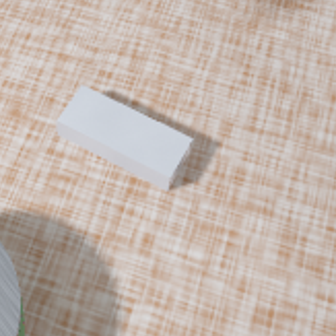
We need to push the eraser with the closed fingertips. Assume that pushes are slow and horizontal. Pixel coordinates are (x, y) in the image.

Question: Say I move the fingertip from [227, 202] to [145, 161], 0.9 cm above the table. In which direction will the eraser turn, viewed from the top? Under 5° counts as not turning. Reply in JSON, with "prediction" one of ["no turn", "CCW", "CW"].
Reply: {"prediction": "CW"}
